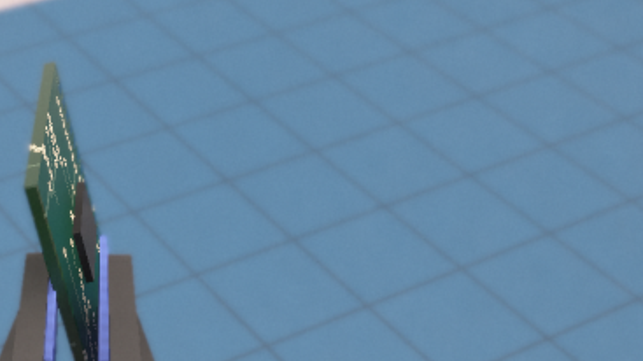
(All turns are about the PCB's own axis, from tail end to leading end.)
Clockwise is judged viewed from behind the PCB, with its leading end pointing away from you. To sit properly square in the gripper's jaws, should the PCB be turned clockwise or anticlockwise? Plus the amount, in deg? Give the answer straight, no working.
15° clockwise
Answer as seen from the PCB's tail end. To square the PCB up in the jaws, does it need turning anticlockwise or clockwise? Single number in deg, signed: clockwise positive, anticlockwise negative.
15
